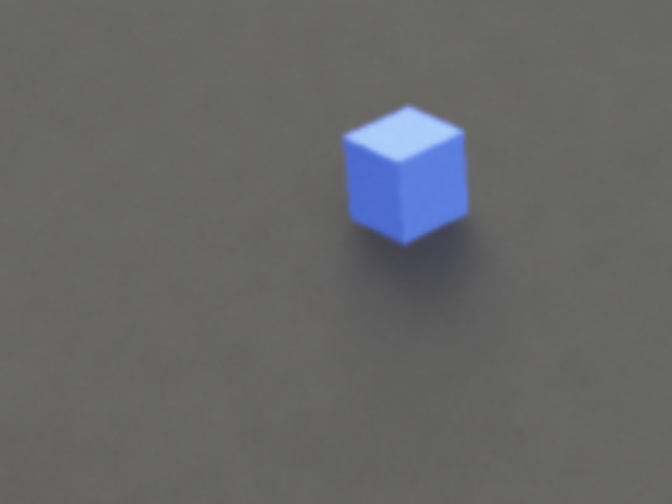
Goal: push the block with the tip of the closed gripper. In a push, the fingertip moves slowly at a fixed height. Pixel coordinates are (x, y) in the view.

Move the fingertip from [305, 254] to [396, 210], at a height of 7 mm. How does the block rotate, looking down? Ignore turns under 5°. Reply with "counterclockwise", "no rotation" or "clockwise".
counterclockwise
